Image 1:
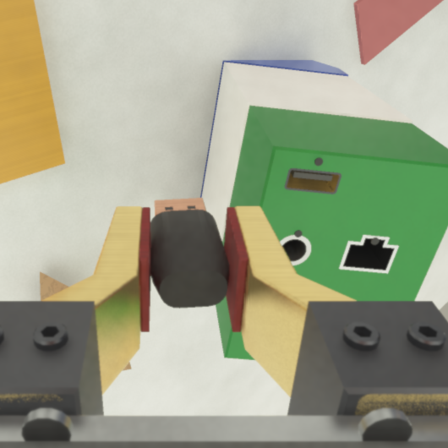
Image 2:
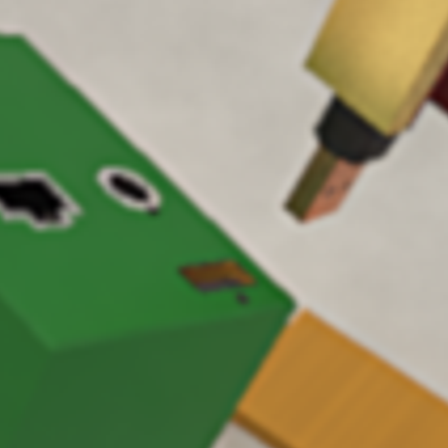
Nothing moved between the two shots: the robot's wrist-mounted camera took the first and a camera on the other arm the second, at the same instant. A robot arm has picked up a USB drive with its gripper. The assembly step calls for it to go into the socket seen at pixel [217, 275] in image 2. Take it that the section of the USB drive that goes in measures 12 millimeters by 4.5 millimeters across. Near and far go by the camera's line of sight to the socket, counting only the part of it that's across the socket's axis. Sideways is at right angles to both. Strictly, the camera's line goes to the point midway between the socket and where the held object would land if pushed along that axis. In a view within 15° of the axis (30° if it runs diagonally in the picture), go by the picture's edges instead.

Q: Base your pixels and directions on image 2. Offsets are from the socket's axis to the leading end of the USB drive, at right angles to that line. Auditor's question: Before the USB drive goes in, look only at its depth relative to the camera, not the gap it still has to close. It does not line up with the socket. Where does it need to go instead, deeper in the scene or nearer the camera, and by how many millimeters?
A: Nearer the camera, 33 mm
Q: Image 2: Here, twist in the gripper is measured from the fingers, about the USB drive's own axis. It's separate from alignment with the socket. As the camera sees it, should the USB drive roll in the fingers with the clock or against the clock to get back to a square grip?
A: with the clock
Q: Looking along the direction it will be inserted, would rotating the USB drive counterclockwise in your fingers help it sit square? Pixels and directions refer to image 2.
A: No
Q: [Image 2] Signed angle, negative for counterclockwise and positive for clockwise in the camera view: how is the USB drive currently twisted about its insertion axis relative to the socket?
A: -8.5°
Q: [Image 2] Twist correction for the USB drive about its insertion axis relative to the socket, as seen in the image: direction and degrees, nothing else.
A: clockwise 8.5°
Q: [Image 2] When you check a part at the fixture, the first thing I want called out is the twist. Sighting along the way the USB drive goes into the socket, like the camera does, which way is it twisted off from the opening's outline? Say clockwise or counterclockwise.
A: counterclockwise
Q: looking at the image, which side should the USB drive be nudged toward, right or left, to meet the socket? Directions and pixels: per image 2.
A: left
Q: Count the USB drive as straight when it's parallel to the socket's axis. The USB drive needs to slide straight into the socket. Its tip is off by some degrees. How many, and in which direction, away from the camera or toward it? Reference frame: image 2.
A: 2.5 degrees, away from the camera.
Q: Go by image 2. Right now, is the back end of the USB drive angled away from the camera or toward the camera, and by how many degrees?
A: Toward the camera, 2.5 degrees
